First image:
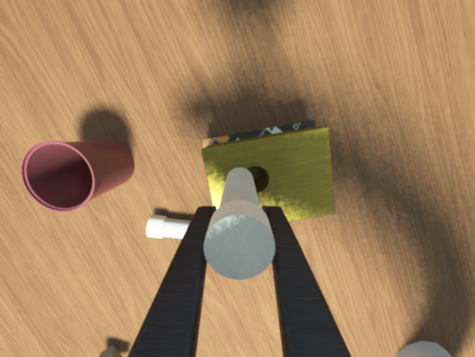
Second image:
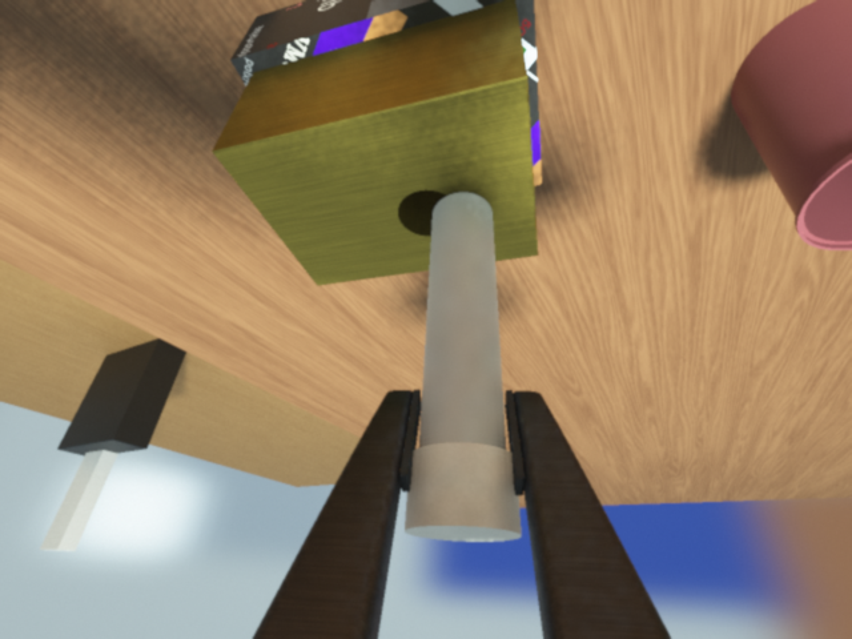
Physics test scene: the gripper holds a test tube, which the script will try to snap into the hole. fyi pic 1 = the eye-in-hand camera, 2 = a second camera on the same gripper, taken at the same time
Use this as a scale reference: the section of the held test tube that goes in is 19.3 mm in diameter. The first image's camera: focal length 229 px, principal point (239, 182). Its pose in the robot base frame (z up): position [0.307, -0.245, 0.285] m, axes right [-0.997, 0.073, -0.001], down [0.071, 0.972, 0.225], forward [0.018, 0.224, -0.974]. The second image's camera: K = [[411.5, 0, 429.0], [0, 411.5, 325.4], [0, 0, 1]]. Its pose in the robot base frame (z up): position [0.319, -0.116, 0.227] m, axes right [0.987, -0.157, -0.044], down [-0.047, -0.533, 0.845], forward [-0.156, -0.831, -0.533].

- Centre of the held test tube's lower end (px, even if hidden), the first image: (239, 180)
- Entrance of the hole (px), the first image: (255, 179)
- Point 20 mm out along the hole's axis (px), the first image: (257, 186)
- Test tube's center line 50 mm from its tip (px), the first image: (239, 203)
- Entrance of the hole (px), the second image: (428, 214)
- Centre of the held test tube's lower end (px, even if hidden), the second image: (462, 214)
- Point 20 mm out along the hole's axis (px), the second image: (424, 261)
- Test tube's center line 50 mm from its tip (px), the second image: (462, 348)
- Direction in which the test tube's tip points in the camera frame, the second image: [0.04, -0.83, 0.55]
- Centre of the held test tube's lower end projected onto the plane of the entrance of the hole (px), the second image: (462, 212)
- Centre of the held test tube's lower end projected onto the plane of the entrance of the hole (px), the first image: (239, 179)
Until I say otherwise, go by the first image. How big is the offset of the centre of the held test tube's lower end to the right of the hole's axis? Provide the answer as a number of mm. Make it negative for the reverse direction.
-11.2
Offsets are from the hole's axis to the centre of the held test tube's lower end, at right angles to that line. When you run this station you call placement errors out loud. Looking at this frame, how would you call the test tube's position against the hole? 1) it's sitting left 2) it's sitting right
1
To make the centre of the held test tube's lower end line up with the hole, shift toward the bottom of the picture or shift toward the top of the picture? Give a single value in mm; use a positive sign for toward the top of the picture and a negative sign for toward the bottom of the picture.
0.2
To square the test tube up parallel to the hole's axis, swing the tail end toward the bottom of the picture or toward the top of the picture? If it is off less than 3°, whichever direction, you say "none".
none
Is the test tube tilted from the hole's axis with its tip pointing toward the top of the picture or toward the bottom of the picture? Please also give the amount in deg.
Up, 1°
